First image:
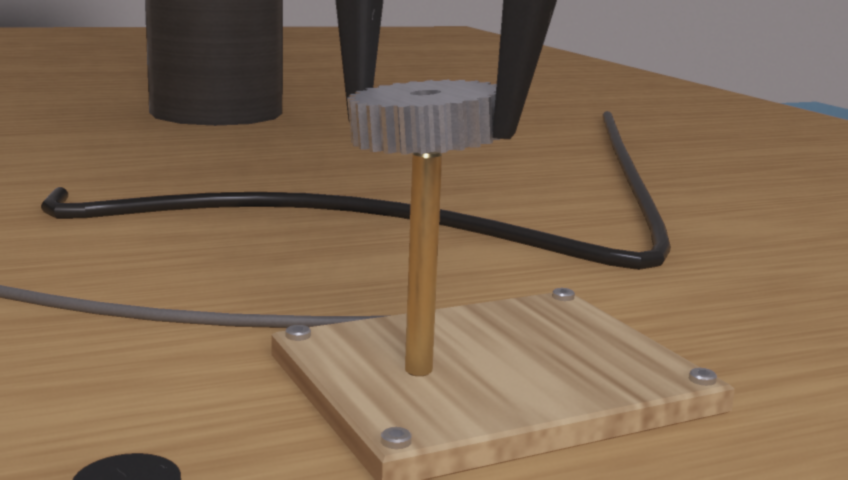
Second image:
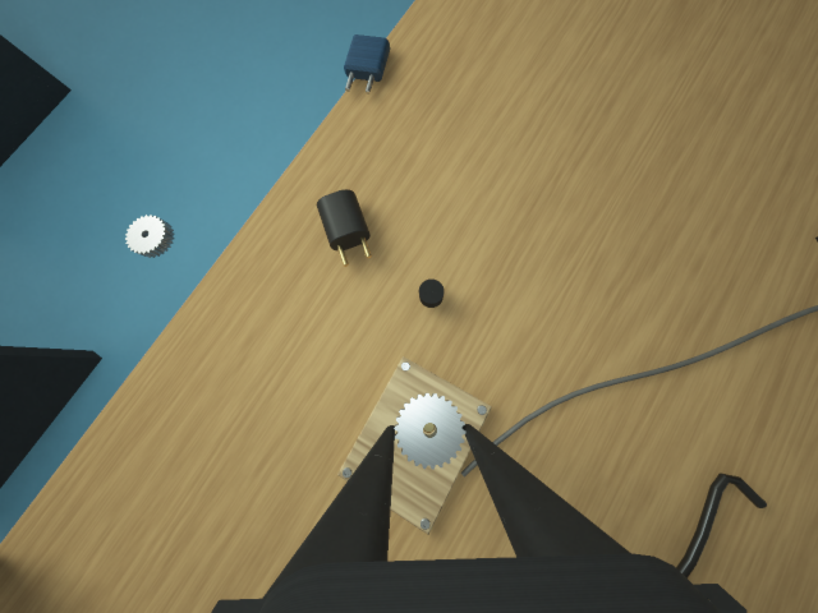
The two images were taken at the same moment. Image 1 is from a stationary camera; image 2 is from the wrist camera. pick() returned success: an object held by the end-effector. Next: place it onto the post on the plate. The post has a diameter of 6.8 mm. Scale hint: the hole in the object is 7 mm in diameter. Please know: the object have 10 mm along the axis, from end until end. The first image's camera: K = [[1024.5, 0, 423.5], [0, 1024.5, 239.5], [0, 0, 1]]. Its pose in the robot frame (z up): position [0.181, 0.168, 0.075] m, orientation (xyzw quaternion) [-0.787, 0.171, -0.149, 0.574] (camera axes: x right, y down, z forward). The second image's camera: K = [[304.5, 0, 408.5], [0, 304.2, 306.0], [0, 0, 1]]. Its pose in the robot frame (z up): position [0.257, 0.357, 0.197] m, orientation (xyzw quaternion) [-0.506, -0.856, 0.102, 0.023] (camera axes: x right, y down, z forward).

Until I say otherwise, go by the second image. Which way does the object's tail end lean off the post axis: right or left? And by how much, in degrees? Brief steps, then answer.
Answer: Leading end at (428, 427)
10 mm back along its center line: (430, 430)
If it were straight, that would be at (428, 431)
The difference has a component of 1.6 px right
At about 2.05 px/mm, that's 1.6 / 2.05 = 0.8 mm
Its tail end leans asin(0.8 / 10) = 5° that way, so its leading end points left
Answer: Right, 5°
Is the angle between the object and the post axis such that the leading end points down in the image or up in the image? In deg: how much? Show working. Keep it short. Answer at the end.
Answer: Leading end at (428, 427)
10 mm back along its center line: (430, 430)
If it were straight, that would be at (428, 431)
The difference has a component of 1.3 px up in the image
At about 2.17 px/mm, that's 1.3 / 2.17 = 0.6 mm
Its tail end leans asin(0.6 / 10) = 3° that way, so its leading end points down in the image
Answer: Down, 3°
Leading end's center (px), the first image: (428, 136)
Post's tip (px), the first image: (427, 151)
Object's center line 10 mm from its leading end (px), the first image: (425, 92)
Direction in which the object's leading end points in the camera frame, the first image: [0.06, 0.95, 0.30]
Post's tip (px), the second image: (428, 426)
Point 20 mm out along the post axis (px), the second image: (428, 434)
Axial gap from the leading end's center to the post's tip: 3.4 mm
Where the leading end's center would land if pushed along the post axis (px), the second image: (428, 426)
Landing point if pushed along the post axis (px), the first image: (427, 151)
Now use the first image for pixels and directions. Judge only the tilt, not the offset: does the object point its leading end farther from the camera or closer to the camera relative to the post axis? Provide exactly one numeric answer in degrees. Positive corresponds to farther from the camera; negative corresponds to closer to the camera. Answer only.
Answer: 0
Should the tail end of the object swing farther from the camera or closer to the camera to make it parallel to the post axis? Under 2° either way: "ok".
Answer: ok
